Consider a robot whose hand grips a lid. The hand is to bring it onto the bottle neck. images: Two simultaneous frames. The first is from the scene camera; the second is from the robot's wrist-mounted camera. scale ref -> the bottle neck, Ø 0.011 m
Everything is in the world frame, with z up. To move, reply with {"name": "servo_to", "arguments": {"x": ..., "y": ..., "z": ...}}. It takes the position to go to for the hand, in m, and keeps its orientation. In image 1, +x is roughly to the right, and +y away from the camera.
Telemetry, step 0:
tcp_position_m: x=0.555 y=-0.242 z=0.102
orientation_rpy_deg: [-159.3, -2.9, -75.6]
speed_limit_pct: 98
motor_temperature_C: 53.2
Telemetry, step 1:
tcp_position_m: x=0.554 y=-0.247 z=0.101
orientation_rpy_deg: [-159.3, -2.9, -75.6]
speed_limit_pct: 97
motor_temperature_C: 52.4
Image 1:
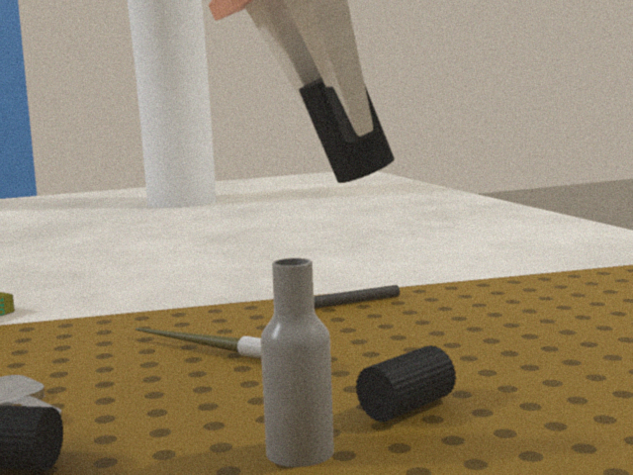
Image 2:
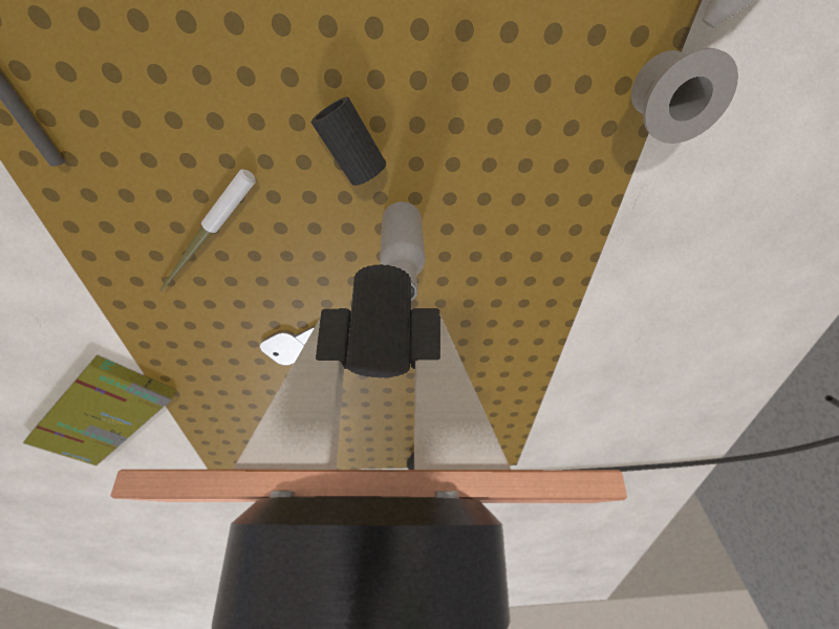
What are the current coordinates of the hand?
x=0.554 y=-0.247 z=0.101
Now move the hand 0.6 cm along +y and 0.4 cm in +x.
{"name": "servo_to", "arguments": {"x": 0.558, "y": -0.241, "z": 0.101}}
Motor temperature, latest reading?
52.4 C
